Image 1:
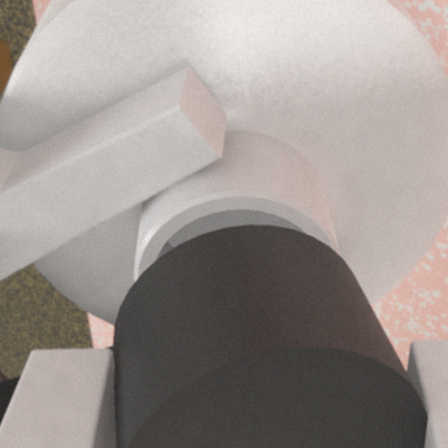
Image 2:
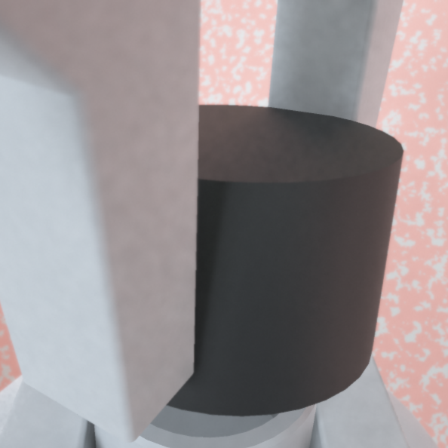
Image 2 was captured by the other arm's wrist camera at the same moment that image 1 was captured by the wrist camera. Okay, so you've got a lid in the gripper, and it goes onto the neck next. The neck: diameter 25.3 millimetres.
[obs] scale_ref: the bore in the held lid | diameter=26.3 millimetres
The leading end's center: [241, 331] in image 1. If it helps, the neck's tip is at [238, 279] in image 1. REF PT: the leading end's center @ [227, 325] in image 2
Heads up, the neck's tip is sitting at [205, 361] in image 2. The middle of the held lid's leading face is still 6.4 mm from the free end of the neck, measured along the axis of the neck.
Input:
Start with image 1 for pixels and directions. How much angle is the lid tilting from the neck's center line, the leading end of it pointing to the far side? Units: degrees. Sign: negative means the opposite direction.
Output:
+4
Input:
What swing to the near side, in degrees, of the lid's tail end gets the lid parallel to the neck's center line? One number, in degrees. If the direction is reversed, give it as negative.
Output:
-4
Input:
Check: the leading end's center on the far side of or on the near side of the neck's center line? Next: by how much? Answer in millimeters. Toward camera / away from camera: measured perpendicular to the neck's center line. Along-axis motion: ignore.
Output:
far side, 2.5 mm
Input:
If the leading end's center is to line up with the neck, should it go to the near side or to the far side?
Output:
near side
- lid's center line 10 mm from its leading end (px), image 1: [258, 393]
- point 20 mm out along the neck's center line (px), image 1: [246, 412]
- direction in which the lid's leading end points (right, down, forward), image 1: [-0.20, -0.45, 0.87]
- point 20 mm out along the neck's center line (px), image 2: [211, 203]
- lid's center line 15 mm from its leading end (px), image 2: [234, 187]
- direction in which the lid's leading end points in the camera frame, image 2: [-0.03, 0.93, 0.37]
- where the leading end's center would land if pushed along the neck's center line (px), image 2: [224, 370]
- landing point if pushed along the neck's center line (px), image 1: [239, 294]
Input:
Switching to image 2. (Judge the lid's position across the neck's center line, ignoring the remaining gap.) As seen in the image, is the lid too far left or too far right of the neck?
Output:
Too far right
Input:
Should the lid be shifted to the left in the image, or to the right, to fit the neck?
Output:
It should be shifted to the left.
